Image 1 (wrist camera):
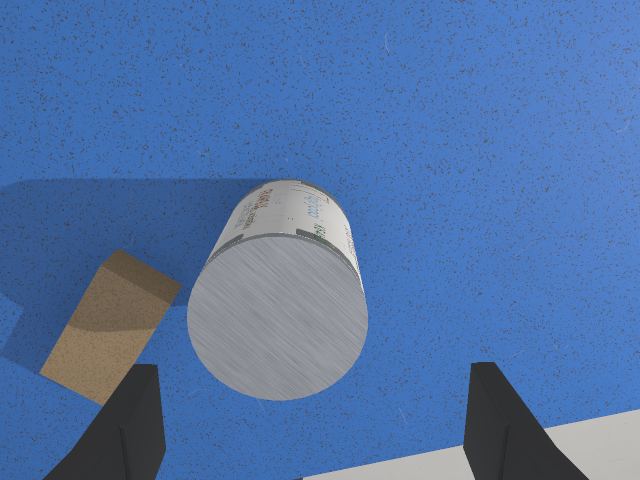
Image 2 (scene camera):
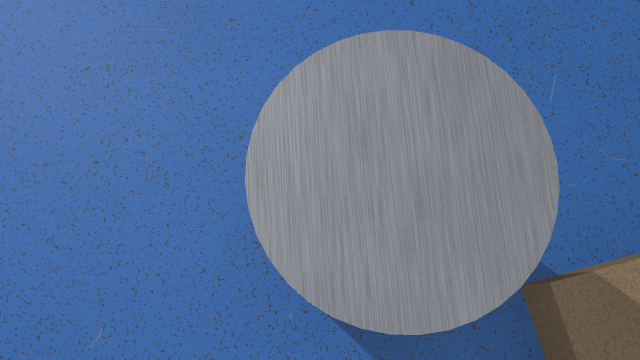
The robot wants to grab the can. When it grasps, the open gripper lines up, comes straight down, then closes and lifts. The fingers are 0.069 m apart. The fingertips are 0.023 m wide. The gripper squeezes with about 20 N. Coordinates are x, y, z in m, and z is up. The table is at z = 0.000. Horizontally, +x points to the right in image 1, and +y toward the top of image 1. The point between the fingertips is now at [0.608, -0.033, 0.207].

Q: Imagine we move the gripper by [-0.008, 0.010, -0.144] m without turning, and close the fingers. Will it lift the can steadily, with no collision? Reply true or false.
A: false

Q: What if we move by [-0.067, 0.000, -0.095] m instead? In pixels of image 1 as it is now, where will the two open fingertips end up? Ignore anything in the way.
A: [53, 262] and [231, 261]

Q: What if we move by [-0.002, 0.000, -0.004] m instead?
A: [158, 396] and [453, 395]
